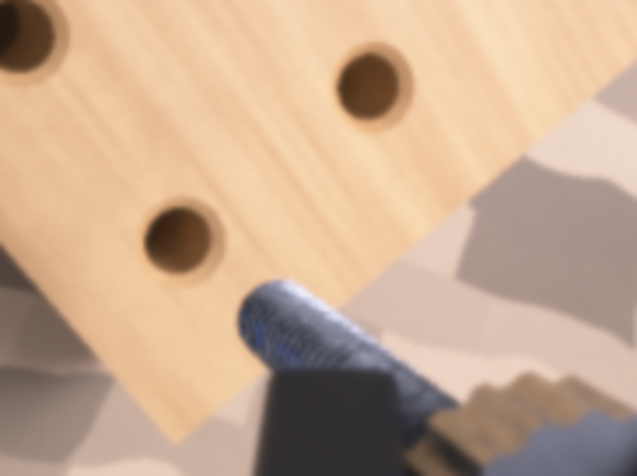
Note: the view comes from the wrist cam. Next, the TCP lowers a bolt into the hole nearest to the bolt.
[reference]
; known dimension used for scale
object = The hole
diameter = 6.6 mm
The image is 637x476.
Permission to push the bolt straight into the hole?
Yes. It's lined up and straight, so push it straight in.
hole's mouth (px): (180, 243)
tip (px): (273, 317)
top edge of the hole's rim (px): (179, 208)
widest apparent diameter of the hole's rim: 71 px
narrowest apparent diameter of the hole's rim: 67 px
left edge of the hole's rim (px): (146, 246)
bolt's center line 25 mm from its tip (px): (421, 440)
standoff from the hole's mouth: 27 mm
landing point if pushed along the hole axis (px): (180, 240)
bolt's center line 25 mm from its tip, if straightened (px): (420, 440)
